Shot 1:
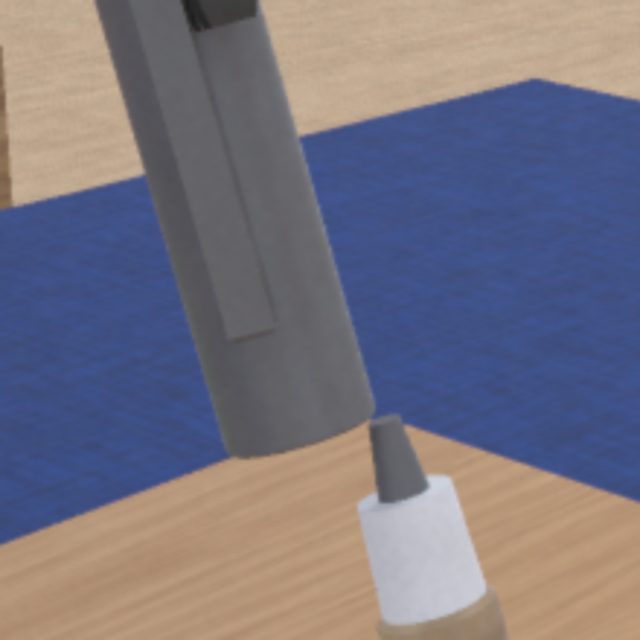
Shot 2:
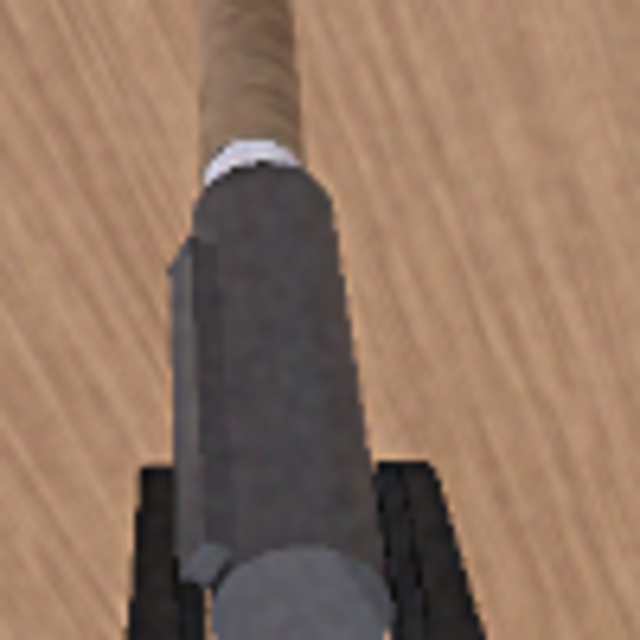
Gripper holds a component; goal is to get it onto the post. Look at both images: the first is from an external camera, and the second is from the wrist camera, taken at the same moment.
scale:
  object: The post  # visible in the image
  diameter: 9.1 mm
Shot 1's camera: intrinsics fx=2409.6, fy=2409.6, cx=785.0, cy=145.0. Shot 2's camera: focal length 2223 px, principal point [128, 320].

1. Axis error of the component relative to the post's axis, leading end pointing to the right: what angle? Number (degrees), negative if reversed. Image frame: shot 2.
-1
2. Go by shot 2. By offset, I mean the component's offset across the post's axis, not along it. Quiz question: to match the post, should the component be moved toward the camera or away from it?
Away from it
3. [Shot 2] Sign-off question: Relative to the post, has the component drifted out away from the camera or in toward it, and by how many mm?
In toward the camera, 6.9 mm
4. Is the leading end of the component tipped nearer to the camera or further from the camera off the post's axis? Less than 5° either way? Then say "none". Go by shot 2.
none
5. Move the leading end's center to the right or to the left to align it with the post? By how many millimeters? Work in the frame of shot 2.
0.7 mm left
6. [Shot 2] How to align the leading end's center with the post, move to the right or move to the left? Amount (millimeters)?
0.7 mm left
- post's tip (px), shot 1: [383, 419]
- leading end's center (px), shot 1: [302, 433]
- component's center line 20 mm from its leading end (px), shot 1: [236, 202]
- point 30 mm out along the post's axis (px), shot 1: [287, 77]
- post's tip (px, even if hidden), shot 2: [258, 278]
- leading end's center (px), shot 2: [262, 221]
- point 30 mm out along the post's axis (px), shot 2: [268, 494]
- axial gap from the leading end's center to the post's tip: 1.3 mm
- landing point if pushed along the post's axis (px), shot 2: [262, 213]
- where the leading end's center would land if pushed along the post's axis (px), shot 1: [307, 447]
